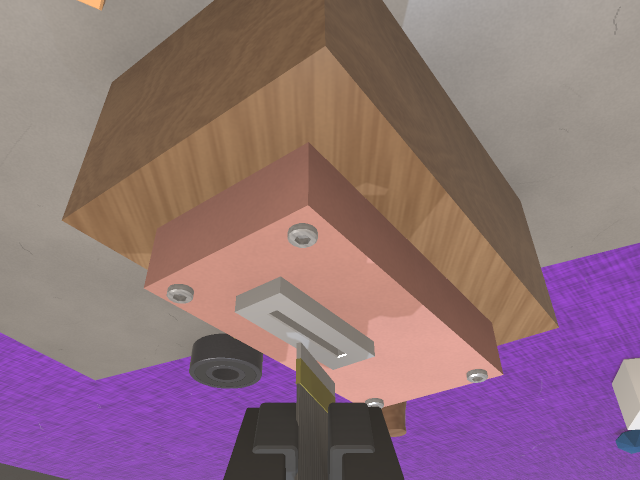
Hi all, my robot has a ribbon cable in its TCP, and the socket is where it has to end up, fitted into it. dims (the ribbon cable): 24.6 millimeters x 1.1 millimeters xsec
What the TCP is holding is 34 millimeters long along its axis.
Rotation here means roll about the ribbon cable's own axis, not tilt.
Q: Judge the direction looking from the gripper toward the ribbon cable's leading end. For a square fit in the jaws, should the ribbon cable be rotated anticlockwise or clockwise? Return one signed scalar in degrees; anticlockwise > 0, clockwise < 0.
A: -20.3
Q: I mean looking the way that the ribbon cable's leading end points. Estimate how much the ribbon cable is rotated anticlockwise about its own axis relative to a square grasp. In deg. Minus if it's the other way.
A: 20.3
